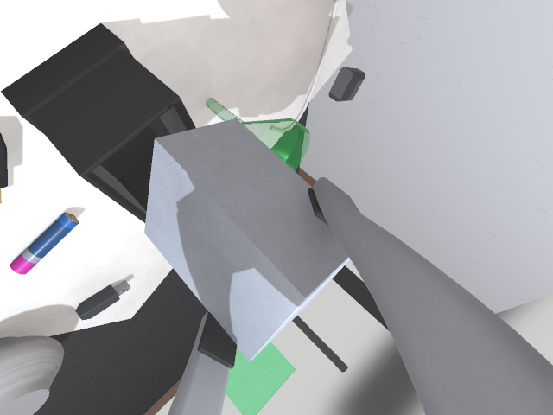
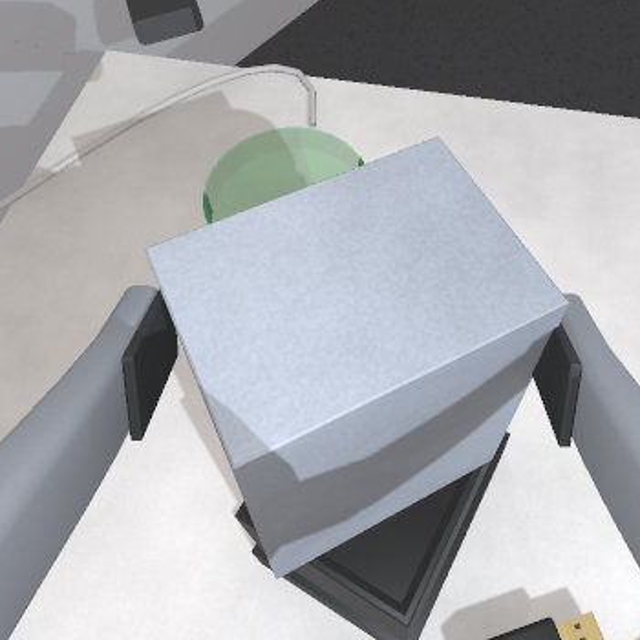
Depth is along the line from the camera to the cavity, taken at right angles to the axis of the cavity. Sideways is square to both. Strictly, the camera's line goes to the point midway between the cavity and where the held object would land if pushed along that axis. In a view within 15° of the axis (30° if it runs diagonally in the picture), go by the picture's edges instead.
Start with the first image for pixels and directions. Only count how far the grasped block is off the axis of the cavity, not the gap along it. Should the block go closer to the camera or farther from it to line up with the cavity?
Farther
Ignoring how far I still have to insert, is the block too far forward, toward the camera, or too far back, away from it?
It's too far forward.
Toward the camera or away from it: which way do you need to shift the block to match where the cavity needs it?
Away
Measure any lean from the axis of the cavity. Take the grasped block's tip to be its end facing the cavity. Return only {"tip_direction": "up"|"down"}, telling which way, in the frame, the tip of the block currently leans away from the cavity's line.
{"tip_direction": "up"}
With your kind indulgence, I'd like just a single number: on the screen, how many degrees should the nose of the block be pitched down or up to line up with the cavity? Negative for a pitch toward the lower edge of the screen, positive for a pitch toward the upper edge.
-2°
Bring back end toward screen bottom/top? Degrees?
Toward screen top, 2°
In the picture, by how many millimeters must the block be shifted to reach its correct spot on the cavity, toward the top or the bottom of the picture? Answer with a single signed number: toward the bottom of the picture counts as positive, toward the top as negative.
+6.3 mm
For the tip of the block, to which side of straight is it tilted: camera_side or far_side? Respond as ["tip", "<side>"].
["tip", "camera_side"]
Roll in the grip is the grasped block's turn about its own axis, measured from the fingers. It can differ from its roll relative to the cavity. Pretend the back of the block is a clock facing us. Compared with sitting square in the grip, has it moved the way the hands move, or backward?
It has moved backward, 28°.
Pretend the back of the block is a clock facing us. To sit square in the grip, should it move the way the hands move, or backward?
It should move the way the hands move, 28°.
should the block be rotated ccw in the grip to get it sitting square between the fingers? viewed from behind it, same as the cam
no
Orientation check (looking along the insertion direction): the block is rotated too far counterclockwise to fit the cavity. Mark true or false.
False
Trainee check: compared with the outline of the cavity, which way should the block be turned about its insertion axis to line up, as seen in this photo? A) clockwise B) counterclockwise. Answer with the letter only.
B
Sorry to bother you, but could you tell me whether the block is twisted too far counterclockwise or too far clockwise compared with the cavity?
Clockwise
